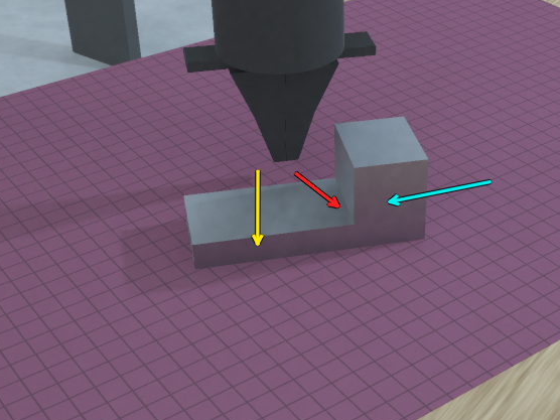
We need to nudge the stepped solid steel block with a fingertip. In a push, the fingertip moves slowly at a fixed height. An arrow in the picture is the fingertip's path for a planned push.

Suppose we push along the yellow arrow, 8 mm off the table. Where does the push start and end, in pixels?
From (257, 171) to (257, 243)

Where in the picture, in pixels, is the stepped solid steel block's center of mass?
(334, 197)

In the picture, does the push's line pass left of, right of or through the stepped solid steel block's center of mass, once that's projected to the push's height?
Left of it

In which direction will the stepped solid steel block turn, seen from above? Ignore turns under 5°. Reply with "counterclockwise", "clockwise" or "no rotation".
counterclockwise
